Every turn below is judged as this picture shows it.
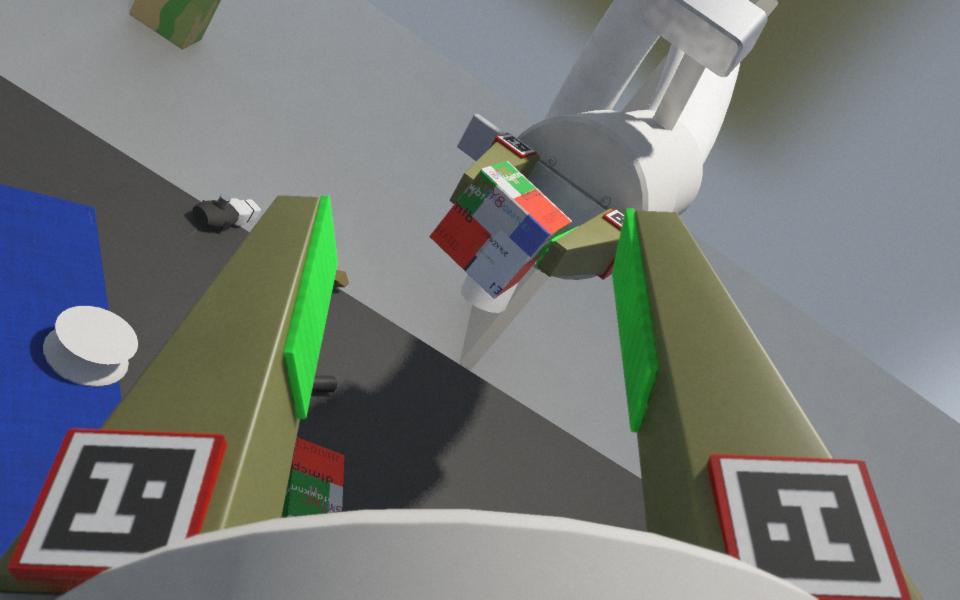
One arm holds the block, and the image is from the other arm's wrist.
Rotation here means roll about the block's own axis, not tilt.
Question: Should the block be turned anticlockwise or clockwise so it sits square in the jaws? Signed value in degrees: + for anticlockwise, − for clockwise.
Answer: 8
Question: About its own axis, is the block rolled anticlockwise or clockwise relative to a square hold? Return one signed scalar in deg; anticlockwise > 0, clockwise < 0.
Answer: -8
